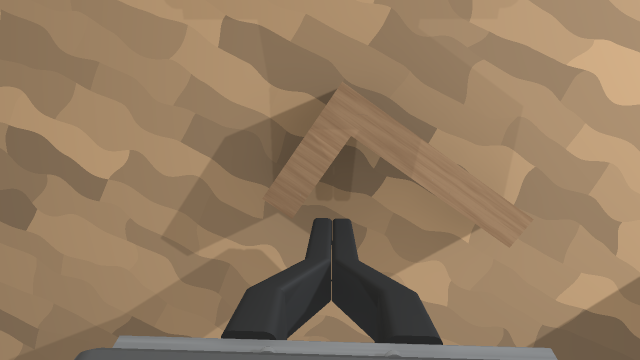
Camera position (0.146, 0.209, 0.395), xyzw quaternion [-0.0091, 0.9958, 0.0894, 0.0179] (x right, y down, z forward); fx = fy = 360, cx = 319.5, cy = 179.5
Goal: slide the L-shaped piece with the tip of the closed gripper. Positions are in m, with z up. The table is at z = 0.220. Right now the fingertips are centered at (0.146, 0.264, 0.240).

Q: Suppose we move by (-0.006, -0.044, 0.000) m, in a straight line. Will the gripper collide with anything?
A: Yes.

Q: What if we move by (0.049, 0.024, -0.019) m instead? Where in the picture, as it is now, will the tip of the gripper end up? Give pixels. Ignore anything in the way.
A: (237, 268)
